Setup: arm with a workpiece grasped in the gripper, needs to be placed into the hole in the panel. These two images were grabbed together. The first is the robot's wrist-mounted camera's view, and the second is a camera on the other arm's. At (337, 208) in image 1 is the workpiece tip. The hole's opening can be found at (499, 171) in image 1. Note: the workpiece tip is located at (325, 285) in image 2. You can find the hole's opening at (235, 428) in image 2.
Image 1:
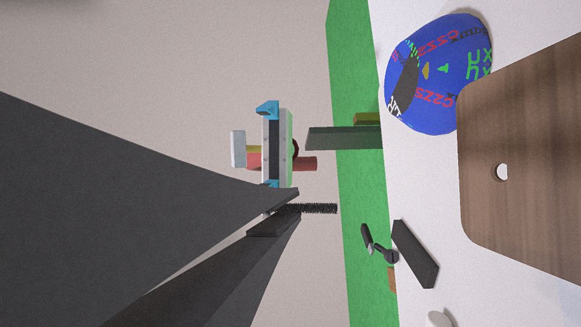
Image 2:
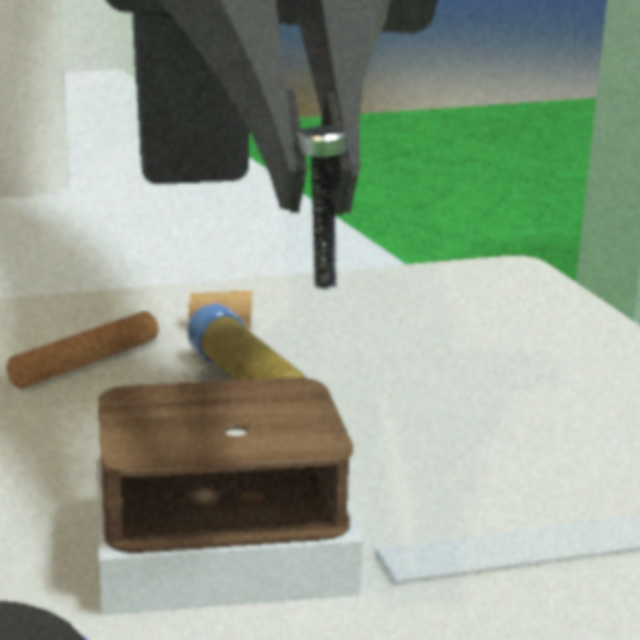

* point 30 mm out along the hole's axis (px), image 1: (420, 174)
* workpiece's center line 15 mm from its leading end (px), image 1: (307, 207)
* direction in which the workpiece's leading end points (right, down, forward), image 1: [1.00, 0.03, 0.02]
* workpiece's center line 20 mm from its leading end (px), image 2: (323, 205)
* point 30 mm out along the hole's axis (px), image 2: (235, 328)
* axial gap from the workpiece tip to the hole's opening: 54 mm
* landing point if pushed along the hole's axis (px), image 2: (319, 483)
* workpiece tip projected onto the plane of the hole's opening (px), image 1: (441, 204)
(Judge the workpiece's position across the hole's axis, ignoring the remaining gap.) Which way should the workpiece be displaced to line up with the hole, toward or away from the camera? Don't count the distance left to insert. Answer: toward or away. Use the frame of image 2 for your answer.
away
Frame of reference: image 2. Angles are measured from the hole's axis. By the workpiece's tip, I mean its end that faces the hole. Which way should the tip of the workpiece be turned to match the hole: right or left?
Left
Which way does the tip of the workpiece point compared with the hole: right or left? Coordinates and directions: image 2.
Right
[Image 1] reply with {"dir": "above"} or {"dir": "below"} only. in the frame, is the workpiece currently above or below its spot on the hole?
{"dir": "below"}
